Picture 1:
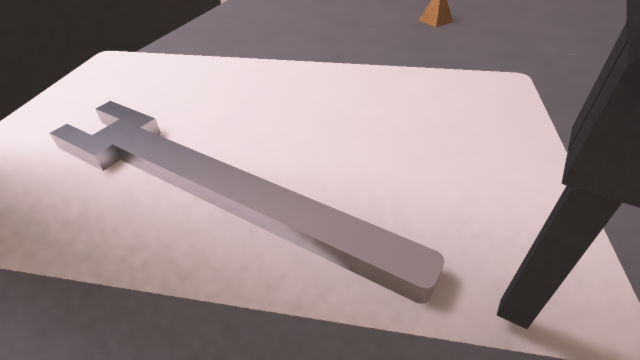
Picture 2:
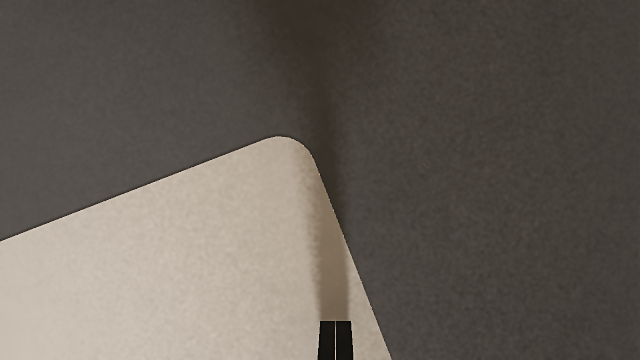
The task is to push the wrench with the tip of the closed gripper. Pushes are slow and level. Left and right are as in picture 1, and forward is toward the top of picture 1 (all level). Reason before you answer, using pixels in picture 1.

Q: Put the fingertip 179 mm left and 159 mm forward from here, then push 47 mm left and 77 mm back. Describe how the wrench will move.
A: Center of mass: (204, 176)
Path: (201, 124) to (98, 196)
Looking along the push, its line passes 45 mm right of the center of mass.
Pushing on the right turns it counterclockwise.
Answer: It slides, and turns counterclockwise by about 25° (seen from above).
